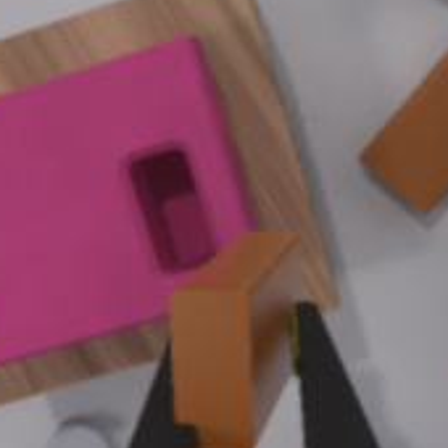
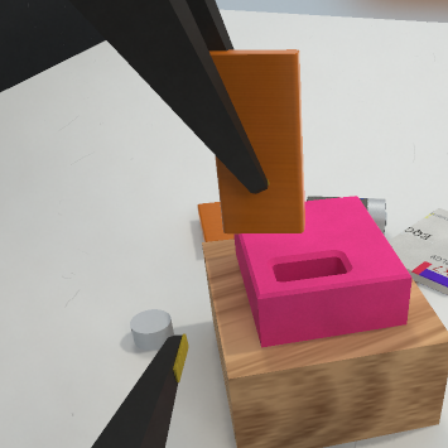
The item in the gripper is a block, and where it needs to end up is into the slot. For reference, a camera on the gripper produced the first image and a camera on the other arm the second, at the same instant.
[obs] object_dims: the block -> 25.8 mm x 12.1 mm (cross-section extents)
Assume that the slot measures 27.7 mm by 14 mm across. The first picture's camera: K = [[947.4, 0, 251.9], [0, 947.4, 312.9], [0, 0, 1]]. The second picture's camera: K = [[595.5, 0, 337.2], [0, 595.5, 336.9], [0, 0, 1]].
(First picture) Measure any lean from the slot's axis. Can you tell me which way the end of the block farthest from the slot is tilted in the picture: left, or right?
Left
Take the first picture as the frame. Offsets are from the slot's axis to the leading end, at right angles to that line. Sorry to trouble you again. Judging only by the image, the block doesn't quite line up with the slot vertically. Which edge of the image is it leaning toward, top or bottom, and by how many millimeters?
Bottom, 12.6 mm
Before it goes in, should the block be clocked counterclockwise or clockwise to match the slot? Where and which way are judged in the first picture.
counterclockwise
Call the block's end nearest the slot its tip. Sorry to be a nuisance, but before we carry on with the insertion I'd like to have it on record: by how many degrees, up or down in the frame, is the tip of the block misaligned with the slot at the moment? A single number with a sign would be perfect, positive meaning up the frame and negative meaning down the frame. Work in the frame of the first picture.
+2°
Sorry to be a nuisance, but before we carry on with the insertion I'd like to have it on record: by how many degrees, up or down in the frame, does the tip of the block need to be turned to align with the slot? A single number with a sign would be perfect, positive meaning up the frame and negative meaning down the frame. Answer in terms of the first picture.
-2°
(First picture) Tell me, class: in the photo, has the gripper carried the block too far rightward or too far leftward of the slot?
It has carried it too far rightward.
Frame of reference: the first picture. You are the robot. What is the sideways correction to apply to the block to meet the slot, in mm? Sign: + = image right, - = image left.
-23.5 mm
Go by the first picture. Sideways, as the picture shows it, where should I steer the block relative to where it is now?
Further left
